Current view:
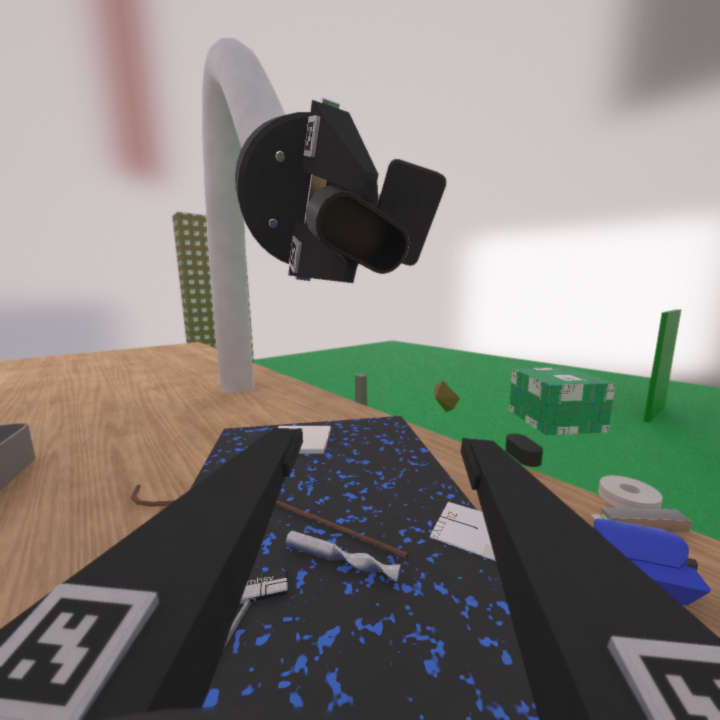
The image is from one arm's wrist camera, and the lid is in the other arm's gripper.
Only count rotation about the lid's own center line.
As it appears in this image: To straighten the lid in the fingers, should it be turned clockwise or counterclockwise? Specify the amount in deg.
18° counterclockwise

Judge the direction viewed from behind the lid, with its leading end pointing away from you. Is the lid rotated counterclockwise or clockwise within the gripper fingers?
Counterclockwise

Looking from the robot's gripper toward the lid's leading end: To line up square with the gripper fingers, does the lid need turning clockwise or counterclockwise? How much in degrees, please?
18° clockwise
